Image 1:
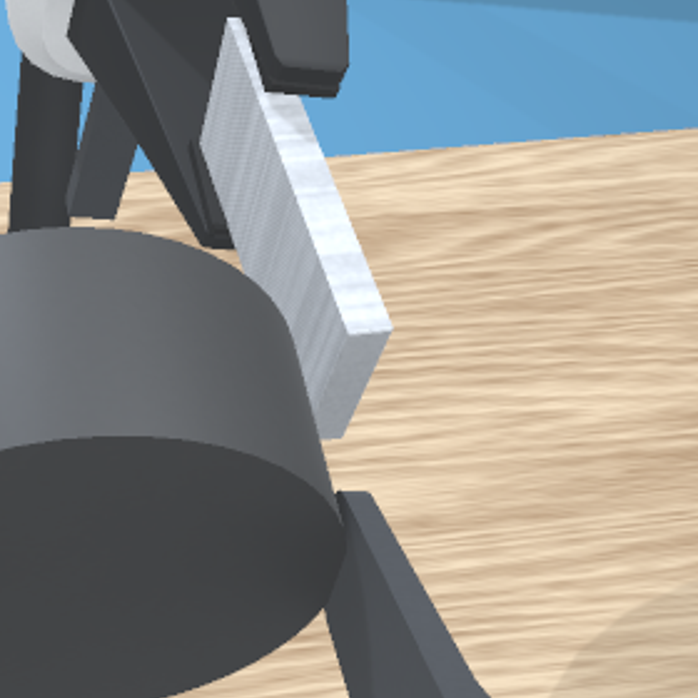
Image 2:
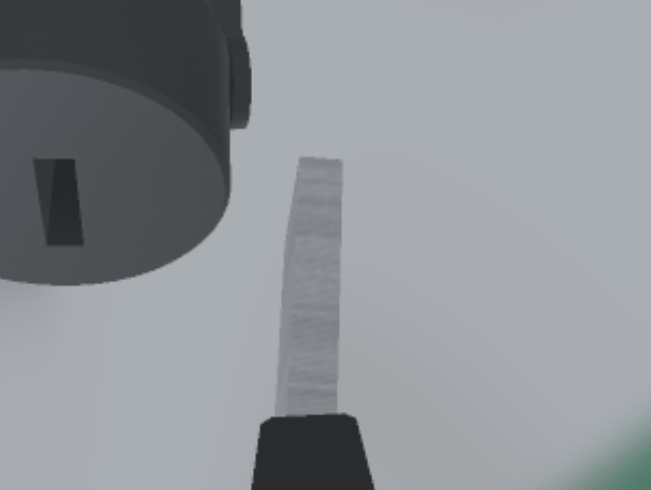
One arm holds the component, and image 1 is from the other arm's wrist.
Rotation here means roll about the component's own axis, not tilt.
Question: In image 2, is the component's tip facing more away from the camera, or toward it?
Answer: Away
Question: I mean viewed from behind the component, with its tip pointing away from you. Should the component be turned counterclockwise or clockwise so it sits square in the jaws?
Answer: Counterclockwise
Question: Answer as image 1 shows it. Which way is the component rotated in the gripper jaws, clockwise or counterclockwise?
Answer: Counterclockwise
